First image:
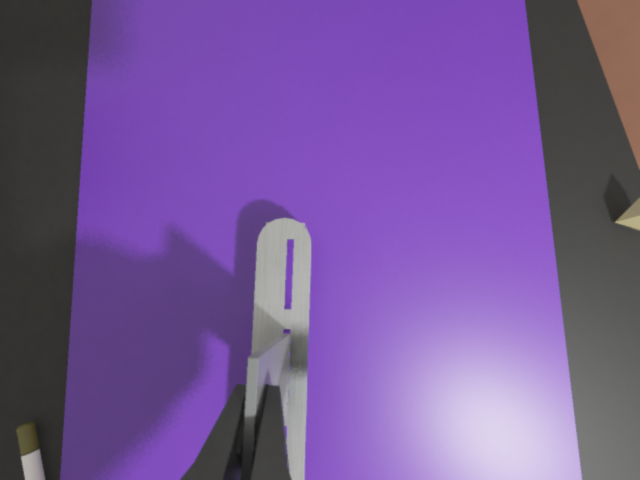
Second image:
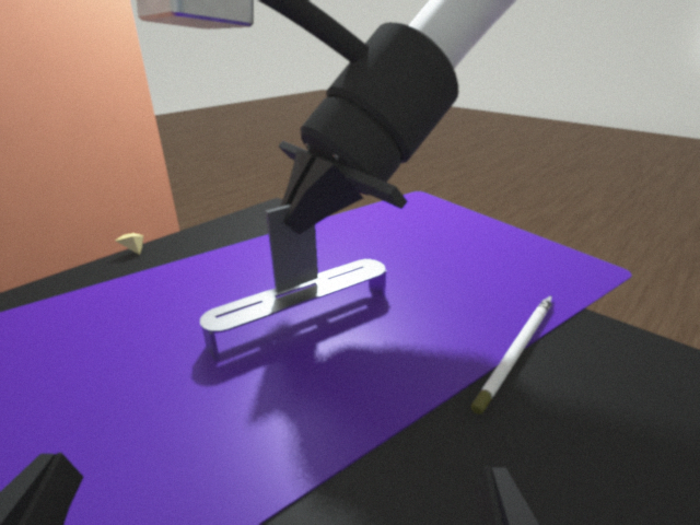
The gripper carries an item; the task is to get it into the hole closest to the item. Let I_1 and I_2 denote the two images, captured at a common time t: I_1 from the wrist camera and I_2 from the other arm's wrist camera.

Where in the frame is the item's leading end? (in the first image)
(285, 371)

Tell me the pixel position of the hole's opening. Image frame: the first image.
(285, 366)

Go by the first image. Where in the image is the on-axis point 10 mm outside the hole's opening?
(282, 371)

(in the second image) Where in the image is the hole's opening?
(296, 289)

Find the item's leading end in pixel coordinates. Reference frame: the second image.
(297, 285)

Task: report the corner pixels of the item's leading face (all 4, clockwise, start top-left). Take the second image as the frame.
(275, 291), (316, 277), (318, 279), (277, 293)

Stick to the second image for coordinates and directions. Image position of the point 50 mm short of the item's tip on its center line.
(291, 220)

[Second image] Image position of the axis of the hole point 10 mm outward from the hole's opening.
(295, 277)

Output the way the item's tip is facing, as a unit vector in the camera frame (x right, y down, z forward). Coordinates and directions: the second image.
[0.01, 0.84, 0.54]

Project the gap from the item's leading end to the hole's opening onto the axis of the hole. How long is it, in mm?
3.0 mm

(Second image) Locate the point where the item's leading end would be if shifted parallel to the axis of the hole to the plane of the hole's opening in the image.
(297, 288)

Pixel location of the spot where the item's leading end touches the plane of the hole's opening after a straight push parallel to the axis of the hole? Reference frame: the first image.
(286, 369)

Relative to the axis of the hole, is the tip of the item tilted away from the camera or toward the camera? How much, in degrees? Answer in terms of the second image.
away, 2°

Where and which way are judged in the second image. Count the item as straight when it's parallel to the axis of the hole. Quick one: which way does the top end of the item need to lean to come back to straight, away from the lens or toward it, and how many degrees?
Away from the lens, 2°

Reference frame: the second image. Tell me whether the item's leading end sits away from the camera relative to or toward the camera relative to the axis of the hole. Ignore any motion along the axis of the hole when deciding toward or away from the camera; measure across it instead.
away

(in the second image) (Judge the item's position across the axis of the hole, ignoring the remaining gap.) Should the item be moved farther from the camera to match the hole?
No

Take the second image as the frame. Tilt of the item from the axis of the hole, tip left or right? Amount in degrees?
right, 1°

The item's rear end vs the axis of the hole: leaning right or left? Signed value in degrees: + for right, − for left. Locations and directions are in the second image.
-1

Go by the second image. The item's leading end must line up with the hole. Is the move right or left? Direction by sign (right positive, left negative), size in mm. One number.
-1.0

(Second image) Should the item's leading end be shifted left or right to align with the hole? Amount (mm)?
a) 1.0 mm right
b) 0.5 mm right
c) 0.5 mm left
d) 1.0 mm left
d

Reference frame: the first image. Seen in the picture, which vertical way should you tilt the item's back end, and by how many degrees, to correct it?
Down, 2°

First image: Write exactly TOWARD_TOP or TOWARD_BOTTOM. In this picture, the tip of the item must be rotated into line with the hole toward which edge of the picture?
TOWARD_TOP
